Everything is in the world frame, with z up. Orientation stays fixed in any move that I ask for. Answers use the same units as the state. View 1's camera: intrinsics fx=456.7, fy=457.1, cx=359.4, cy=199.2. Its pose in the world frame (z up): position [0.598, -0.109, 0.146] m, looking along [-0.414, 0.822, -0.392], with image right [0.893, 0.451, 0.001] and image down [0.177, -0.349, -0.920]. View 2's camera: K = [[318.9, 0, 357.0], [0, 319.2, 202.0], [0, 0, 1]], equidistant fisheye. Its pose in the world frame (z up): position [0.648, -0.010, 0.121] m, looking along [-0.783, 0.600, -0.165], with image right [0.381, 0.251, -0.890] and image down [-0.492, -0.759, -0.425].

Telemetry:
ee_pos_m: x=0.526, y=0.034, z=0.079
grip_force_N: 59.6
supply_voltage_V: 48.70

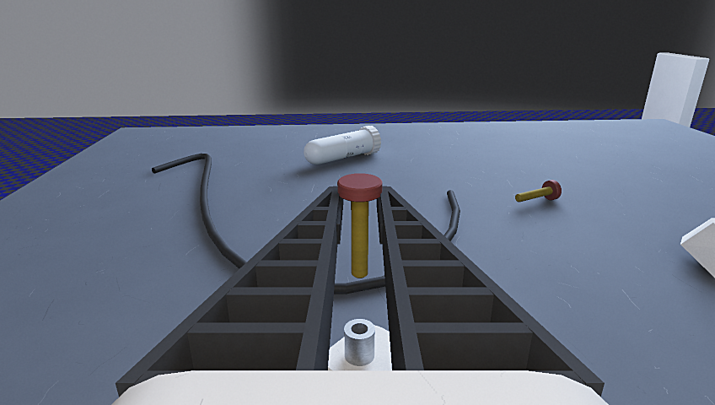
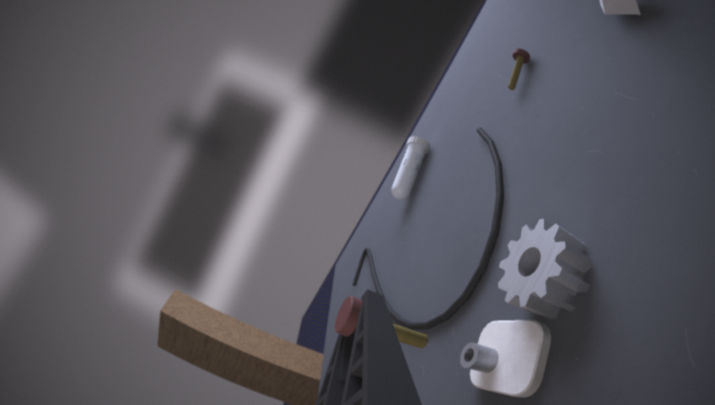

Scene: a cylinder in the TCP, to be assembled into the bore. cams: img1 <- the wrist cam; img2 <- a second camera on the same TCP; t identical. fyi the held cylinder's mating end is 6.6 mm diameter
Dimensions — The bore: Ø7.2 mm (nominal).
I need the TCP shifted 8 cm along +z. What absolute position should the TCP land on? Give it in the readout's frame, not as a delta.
x=0.526, y=0.034, z=0.159

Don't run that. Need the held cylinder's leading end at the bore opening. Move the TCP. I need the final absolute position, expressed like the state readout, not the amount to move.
x=0.526, y=0.034, z=0.053
